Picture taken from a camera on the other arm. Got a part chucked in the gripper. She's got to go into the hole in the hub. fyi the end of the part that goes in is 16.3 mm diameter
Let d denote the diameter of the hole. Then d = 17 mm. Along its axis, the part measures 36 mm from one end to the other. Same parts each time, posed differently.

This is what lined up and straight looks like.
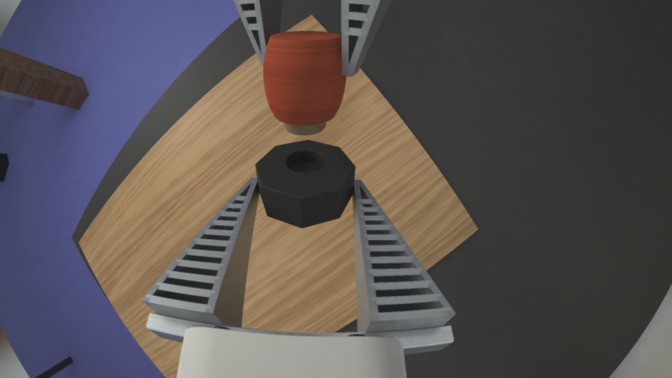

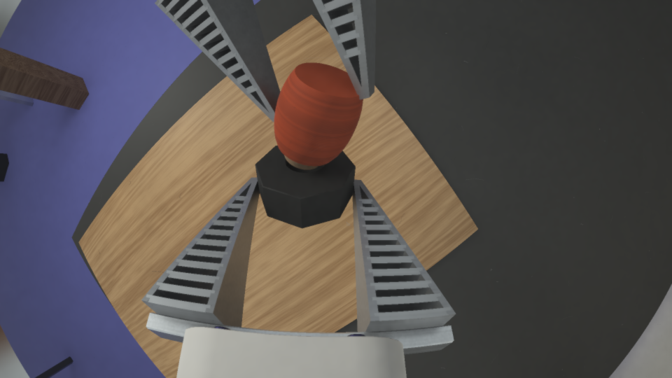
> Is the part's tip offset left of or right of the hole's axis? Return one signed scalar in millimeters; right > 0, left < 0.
-1.2
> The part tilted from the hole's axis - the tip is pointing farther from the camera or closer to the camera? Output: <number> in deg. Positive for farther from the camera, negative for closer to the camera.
9
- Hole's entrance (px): (305, 160)
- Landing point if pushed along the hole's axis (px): (303, 165)

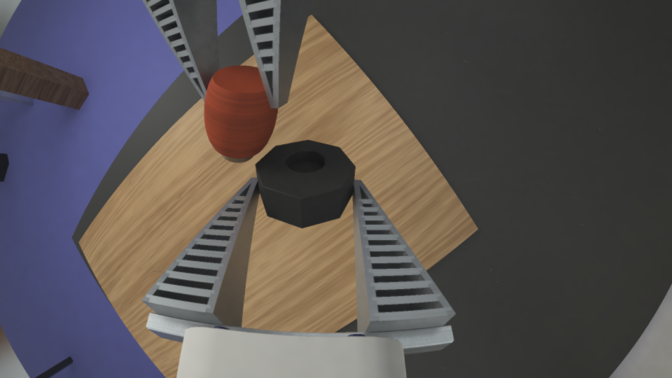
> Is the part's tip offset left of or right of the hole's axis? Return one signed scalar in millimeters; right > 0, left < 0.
-29.3
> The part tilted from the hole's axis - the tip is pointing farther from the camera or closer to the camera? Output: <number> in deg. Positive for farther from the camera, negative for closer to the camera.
10
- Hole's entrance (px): (305, 160)
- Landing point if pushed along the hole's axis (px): (238, 155)

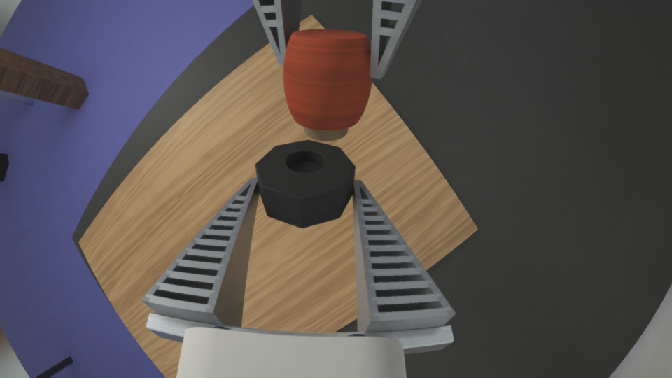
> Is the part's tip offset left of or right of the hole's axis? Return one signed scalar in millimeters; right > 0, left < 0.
8.0
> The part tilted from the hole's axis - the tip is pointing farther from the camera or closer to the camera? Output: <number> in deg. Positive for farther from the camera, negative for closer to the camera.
0
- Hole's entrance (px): (305, 160)
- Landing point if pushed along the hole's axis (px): (324, 170)

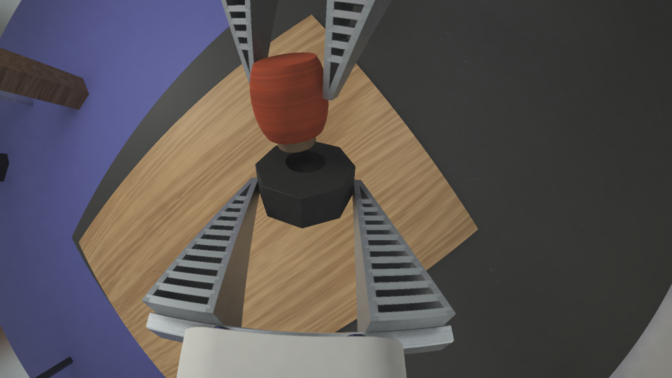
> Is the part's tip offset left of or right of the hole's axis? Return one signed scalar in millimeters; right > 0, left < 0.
-3.5
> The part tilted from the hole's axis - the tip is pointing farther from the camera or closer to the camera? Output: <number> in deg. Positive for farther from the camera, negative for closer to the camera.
-1
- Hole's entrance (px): (305, 160)
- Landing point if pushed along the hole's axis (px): (297, 156)

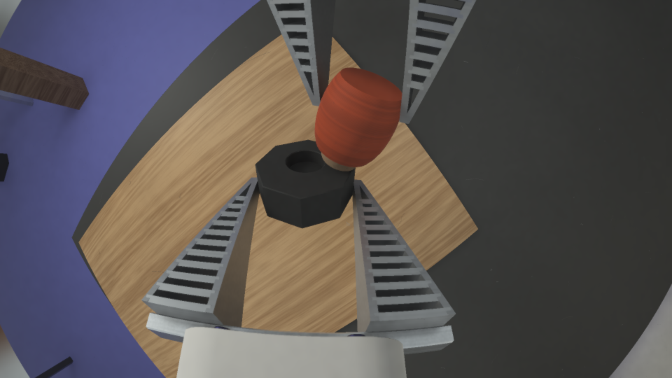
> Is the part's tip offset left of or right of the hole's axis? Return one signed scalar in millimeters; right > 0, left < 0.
14.2
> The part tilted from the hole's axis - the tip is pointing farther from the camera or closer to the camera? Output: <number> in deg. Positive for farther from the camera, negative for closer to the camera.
6
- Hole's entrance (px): (305, 160)
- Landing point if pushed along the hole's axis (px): (339, 162)

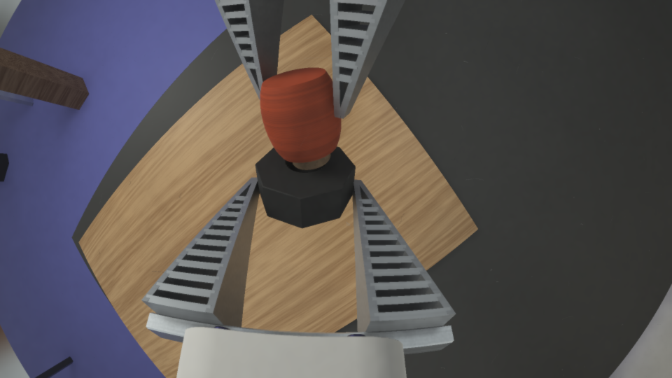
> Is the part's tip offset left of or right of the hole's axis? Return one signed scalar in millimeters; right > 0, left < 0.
2.6
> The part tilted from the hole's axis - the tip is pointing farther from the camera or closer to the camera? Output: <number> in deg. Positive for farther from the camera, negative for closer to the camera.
-2
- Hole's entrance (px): (305, 160)
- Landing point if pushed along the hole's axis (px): (311, 162)
